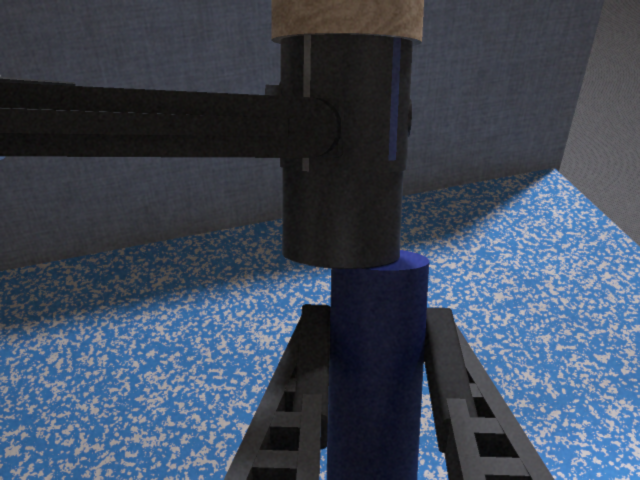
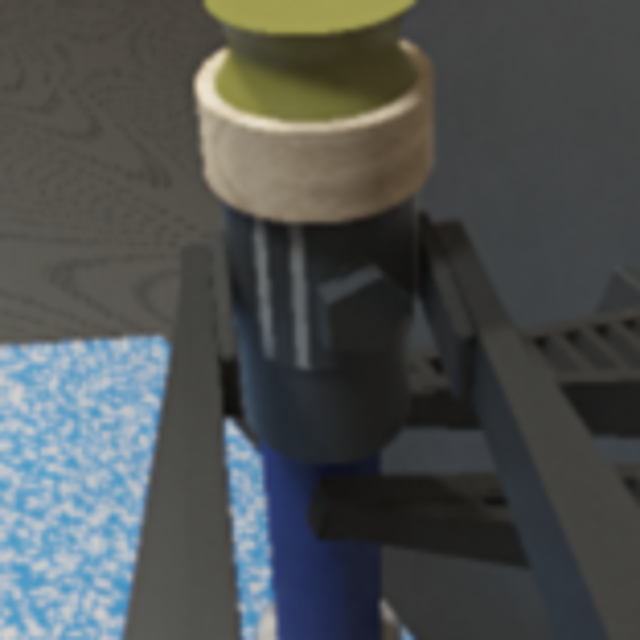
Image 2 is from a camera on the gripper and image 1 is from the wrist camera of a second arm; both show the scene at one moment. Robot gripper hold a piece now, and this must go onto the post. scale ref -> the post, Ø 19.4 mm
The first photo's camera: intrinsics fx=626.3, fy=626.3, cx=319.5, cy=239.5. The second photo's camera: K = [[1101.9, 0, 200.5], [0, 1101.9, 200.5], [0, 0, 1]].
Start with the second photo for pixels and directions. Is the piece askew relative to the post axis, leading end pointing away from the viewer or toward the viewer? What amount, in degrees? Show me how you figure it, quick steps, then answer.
Leading end at [326, 405]
50 mm back along its center line: [314, 97]
If it were straight, that would be at [314, 97]
The difference has a component of 0.0 px away from the viewer
At about 3.73 px/mm, that's 0.0 / 3.73 = 0.0 mm
Its back end leans asin(0.0 / 50) = 0° that way
Answer: 0°
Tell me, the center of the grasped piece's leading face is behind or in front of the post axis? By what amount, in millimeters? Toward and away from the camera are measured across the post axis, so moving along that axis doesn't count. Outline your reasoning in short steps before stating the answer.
The second photo: leading end at [326, 405], post at [317, 370]
The first photo: leading end at [340, 254], post at [380, 258]
Let g be the gap along the axis, d the offset away from the second photo's camera, and s the offset to the right in the second photo
s ≈ 1.2 mm
In the second photo it looks -5.1 mm out along the axis: 0.76 g + 0.65 d = -5.1
In the first photo it looks -7.9 mm across the axis (right is positive): 0.96 d - 0.27 s = -7.9
Solving: g = 0.0 mm, d = -7.9 mm
Answer: 7.9 mm in front
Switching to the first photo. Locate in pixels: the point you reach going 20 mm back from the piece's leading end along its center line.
[343, 155]
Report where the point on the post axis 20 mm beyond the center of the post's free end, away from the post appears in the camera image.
[384, 157]
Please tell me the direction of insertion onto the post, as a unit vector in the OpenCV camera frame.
[-0.02, 0.98, 0.20]
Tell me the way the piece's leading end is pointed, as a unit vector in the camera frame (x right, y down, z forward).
[-0.02, 0.98, 0.20]
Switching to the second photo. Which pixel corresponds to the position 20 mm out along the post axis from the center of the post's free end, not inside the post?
[312, 263]
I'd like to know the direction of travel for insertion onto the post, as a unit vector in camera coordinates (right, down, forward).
[0.09, 0.85, 0.53]
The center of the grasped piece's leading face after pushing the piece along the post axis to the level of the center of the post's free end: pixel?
[326, 406]
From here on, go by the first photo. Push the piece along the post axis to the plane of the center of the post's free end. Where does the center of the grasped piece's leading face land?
[340, 255]
